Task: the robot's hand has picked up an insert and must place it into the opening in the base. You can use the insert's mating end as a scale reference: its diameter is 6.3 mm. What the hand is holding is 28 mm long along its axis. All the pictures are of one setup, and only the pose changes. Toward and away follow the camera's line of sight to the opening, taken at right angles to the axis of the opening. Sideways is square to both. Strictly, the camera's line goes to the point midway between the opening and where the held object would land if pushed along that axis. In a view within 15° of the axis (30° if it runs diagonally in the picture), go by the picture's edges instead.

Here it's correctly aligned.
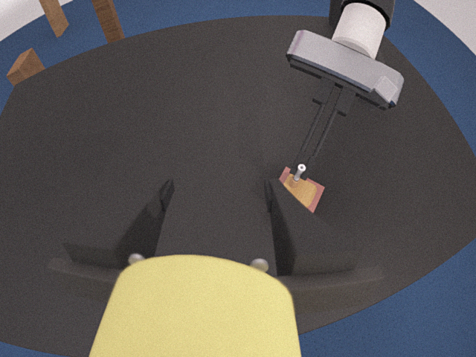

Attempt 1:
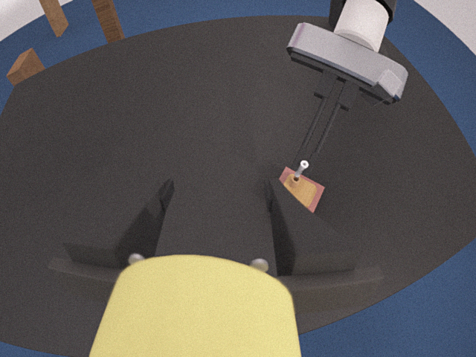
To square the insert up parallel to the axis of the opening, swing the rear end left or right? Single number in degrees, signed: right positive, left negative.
-4.6

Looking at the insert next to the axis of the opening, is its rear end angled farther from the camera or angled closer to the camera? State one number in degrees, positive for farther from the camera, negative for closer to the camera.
0.0

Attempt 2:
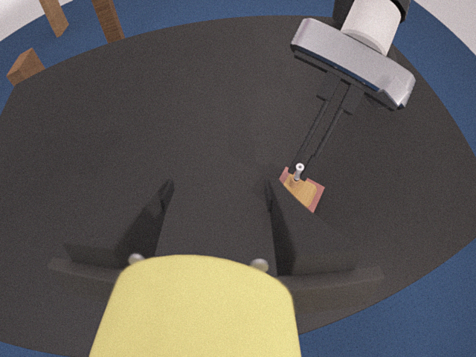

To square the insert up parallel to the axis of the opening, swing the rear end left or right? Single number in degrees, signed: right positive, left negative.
4.4

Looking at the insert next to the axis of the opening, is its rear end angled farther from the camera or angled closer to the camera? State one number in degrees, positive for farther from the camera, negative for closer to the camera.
-4.0

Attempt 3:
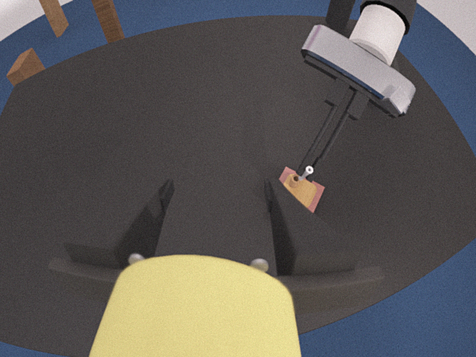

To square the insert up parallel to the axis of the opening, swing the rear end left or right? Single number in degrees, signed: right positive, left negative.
-9.1

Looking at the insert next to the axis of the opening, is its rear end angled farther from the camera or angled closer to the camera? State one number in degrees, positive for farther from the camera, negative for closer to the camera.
-2.4

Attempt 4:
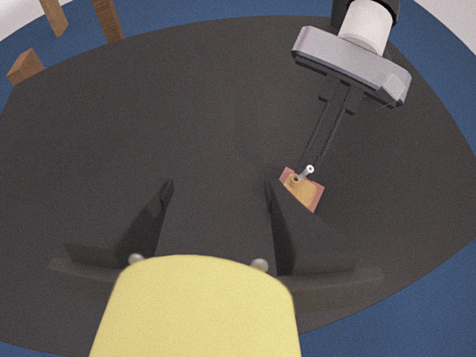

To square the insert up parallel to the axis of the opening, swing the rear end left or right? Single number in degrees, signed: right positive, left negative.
-12.5

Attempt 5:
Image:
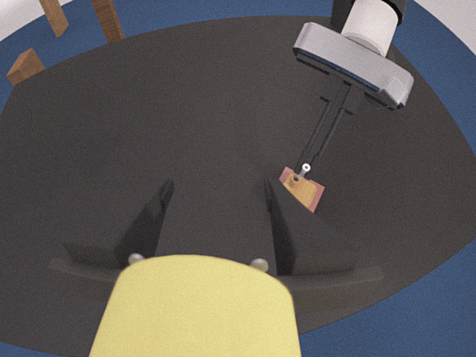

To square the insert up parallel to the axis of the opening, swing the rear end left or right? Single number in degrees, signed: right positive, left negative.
-3.3

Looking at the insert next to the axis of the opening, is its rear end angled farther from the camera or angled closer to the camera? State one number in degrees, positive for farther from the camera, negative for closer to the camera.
-3.3
